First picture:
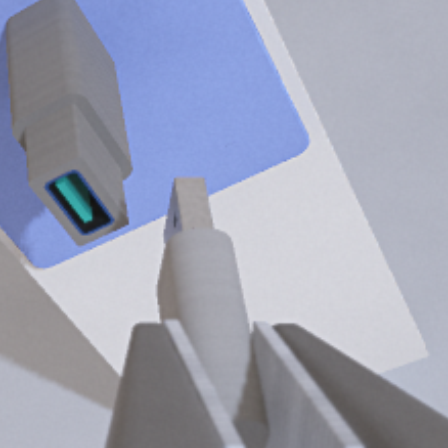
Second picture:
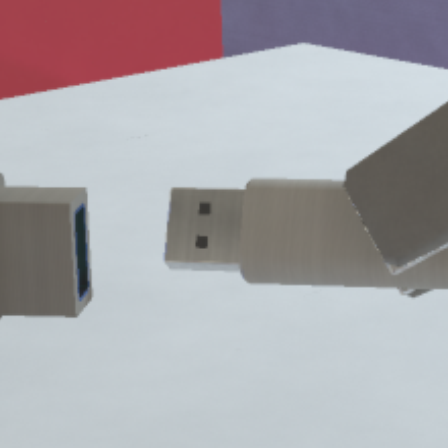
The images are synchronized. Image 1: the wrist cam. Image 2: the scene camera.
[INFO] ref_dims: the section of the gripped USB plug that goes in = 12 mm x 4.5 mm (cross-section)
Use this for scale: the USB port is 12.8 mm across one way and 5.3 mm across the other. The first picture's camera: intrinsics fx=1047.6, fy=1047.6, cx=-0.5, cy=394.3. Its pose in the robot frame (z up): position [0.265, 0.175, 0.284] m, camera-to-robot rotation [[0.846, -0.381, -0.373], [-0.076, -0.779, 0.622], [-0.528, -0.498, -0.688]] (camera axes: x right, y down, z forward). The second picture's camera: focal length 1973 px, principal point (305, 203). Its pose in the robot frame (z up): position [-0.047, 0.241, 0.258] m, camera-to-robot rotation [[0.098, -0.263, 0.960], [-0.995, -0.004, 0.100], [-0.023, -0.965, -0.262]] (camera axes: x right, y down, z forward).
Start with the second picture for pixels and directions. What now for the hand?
Twist the gripped USB plug 33 deg anticlockwise, as seen from its tail end. Move the gripped USB plug 3.8 mm toward the bottom of the picture and 15.7 mm nearer to the camera. Then slide it straight in.
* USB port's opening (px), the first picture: (79, 203)
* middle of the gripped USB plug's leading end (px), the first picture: (183, 206)
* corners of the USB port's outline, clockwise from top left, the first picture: (46, 185), (75, 171), (112, 221), (84, 234)
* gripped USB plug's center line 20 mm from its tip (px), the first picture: (200, 307)
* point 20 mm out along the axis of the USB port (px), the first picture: (91, 295)
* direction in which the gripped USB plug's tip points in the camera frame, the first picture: [-0.01, -0.81, 0.59]
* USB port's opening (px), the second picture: (81, 252)
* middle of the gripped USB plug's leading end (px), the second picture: (170, 228)
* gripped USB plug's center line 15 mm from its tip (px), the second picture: (266, 231)
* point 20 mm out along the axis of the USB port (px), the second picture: (216, 254)
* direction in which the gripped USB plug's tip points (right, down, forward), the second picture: [-0.98, -0.02, 0.17]
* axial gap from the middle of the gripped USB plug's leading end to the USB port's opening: 9.7 mm
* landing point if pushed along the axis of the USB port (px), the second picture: (108, 227)
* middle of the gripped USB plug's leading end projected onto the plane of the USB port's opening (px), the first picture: (174, 163)

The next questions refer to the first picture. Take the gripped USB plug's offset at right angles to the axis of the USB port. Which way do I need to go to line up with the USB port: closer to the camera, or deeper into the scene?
Deeper into the scene.

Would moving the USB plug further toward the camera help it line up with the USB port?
No

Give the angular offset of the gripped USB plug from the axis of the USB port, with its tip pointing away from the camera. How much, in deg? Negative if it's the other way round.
-1
